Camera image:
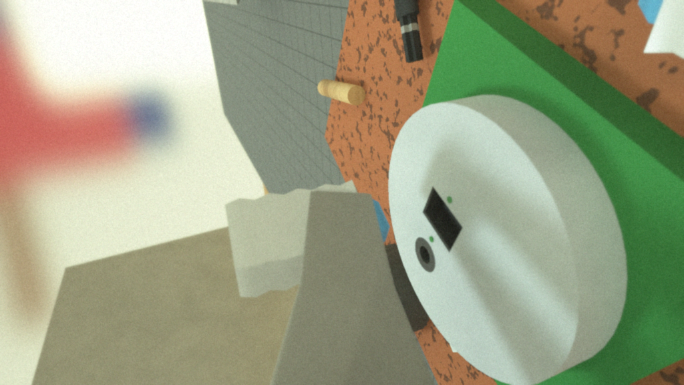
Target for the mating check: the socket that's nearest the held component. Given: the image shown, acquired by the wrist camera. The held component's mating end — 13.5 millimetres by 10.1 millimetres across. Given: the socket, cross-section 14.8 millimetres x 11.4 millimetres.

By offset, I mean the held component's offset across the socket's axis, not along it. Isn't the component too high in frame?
Yes
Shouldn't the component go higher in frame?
No
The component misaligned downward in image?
No
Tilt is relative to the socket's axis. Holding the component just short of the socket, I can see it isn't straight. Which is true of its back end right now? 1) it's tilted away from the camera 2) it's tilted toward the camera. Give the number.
1
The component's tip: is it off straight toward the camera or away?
Toward, by 3°.
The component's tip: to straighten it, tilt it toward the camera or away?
Away, by 3°.
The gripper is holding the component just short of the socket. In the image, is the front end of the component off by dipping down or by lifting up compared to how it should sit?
down
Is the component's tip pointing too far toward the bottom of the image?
Yes
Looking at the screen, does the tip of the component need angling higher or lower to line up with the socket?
Higher
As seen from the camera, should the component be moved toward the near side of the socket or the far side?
near
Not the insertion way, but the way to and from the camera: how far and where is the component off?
2 mm too far from the camera
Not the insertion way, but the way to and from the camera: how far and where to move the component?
2 mm closer to the camera
